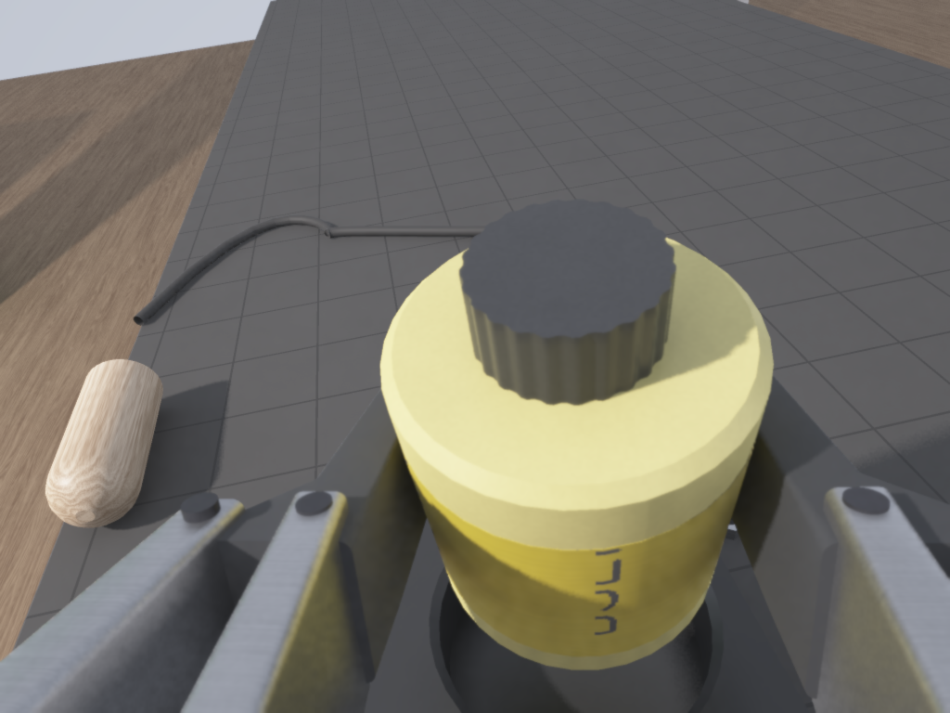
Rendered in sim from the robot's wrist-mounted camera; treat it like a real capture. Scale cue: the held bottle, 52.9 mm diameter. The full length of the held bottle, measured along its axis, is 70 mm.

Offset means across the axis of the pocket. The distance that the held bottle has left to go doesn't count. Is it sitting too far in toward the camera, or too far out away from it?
Too far out away from it
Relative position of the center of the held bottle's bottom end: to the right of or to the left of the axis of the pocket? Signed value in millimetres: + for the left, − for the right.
-1.3
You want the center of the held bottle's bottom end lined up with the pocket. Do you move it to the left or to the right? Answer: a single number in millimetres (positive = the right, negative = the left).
-1.3
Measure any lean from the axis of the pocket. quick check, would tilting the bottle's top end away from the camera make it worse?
no
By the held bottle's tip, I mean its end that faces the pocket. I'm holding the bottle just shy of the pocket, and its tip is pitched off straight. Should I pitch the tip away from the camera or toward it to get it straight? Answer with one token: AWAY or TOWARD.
TOWARD
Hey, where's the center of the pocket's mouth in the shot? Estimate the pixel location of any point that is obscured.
[571, 609]
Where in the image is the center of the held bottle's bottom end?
[574, 534]
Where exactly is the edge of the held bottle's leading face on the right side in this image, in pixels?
[700, 534]
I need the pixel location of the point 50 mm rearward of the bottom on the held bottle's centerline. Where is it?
[568, 369]
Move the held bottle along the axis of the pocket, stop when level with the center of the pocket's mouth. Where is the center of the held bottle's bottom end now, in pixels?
[576, 603]
